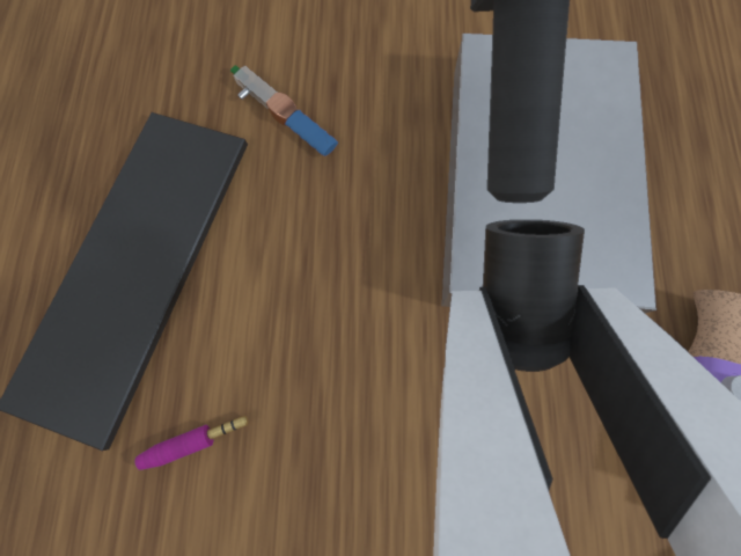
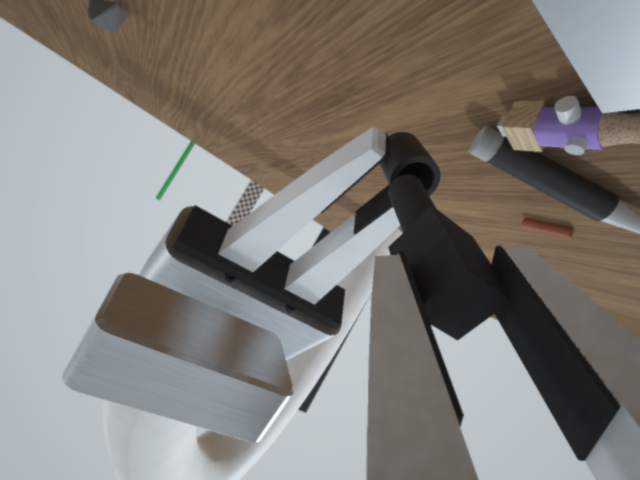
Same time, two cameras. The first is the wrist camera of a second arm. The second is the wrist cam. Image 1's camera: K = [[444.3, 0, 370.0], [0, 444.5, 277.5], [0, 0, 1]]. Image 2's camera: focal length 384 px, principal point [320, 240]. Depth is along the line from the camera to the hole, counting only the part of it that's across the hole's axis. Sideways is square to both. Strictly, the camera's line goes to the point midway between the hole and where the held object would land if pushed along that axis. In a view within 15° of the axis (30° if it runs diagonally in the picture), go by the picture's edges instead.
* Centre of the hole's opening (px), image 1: [533, 227]
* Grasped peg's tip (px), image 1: [519, 199]
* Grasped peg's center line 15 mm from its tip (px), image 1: [525, 98]
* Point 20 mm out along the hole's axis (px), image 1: [544, 100]
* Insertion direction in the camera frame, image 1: [0.03, 0.95, 0.30]
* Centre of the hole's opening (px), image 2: [415, 180]
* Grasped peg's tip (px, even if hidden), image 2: [404, 187]
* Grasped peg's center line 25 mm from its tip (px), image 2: [426, 233]
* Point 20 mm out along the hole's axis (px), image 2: [434, 212]
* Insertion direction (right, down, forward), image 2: [-0.05, -0.56, 0.83]
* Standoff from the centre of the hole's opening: 0.51 cm
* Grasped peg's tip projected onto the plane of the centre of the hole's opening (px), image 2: [400, 180]
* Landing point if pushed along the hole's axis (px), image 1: [516, 231]
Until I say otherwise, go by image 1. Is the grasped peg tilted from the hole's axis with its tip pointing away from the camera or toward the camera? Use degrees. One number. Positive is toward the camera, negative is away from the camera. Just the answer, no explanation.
-1
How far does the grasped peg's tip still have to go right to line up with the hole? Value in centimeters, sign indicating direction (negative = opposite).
0.26
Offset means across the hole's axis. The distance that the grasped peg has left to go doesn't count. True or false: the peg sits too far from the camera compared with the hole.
False
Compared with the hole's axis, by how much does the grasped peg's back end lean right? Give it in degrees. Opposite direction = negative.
-1
